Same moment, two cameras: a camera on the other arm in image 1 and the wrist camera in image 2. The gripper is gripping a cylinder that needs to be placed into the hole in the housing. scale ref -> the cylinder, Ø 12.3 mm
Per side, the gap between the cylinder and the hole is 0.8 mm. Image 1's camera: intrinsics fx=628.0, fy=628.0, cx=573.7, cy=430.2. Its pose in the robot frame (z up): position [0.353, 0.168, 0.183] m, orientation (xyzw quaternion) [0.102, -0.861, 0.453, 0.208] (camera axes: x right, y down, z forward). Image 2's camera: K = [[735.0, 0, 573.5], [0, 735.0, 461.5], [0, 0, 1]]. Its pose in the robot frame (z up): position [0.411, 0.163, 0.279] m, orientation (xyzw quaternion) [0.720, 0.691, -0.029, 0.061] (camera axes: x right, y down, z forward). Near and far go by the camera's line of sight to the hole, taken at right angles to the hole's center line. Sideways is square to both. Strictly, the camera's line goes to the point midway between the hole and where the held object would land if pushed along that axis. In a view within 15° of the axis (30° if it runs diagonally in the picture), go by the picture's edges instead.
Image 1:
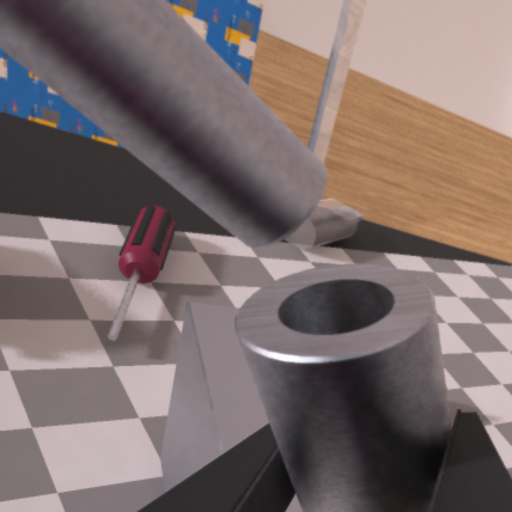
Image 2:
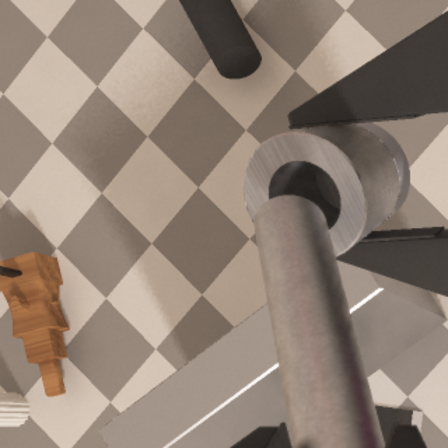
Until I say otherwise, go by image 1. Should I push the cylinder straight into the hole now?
No. Swing the cylinder's back end 33° right and 6° to the far side, pivoting on its leading end. Move the cylinder 2.5 mm right. Then push it straight in.
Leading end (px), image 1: (288, 208)
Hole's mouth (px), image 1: (337, 305)
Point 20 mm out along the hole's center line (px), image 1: (295, 134)
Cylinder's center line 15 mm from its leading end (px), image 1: (159, 89)
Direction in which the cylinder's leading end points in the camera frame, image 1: [0.45, 0.45, 0.77]
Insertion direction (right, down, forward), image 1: [-0.03, 0.76, 0.65]
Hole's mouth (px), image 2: (305, 199)
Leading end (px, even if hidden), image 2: (290, 223)
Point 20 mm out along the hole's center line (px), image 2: (267, 216)
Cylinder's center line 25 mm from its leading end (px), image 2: (310, 315)
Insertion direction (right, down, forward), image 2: [-0.01, -0.46, 0.89]
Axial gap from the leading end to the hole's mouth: 12.4 mm
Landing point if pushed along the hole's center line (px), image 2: (311, 212)
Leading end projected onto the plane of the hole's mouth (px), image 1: (315, 307)
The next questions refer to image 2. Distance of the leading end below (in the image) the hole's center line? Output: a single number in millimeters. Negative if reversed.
2.6
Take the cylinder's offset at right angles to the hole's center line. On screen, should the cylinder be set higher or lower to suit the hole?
higher
